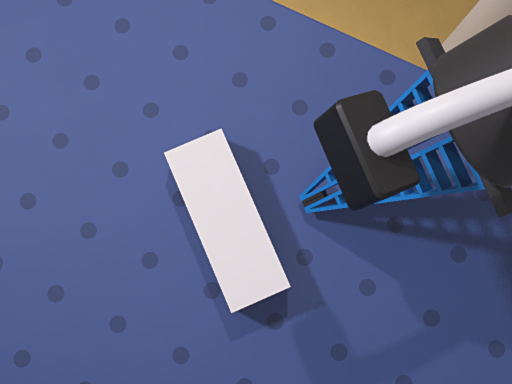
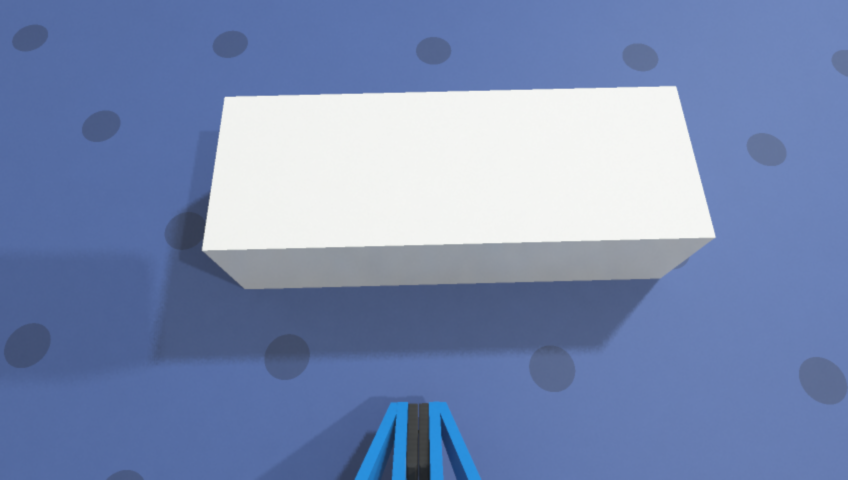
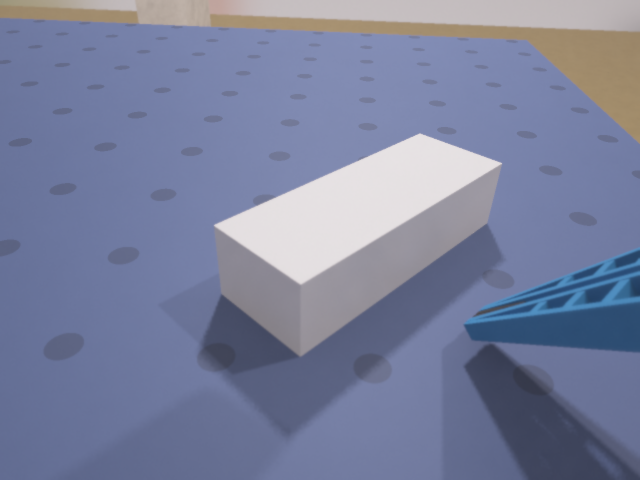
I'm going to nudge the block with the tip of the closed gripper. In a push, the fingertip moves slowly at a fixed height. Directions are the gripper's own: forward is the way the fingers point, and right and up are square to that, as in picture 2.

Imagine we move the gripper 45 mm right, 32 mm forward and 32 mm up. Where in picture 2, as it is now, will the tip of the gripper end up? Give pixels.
(591, 226)

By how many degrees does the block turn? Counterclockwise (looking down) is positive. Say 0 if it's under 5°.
13

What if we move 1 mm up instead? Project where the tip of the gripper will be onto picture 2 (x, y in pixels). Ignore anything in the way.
(418, 407)

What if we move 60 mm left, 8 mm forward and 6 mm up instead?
(163, 372)

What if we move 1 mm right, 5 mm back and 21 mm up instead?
(424, 348)
